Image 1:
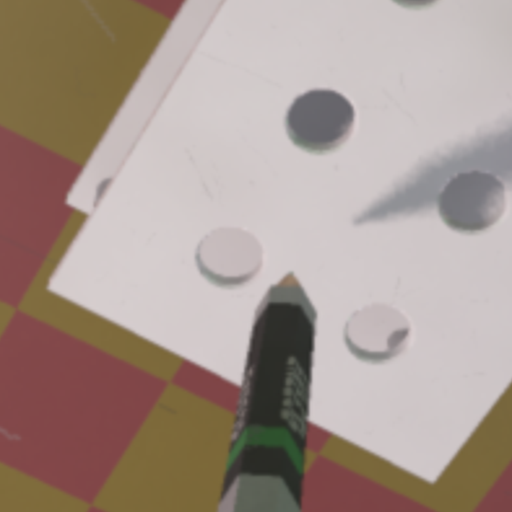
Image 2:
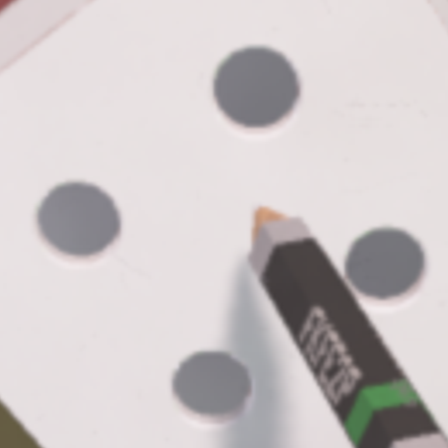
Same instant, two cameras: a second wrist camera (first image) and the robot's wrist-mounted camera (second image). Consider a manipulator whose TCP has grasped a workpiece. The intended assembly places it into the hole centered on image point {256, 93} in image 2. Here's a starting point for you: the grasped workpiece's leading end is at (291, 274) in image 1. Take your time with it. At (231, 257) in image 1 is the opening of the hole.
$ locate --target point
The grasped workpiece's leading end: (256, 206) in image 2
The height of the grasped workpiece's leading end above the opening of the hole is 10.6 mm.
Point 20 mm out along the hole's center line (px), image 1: (231, 330)
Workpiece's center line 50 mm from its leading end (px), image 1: (269, 434)
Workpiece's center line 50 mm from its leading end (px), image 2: (371, 395)
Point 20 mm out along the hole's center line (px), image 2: (260, 154)
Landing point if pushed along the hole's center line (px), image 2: (254, 172)
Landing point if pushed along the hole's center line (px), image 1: (288, 237)
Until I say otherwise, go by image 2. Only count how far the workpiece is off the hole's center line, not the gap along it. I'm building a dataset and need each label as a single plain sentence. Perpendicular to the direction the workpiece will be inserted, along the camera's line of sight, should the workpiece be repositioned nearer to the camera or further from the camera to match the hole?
It should be repositioned nearer to the camera.
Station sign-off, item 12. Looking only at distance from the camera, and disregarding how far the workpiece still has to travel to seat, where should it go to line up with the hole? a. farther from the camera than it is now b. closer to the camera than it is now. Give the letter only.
b
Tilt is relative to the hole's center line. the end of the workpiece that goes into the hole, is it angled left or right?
left
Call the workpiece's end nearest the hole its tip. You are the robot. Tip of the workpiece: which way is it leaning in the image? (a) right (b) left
b
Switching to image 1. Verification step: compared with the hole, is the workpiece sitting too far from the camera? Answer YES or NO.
NO
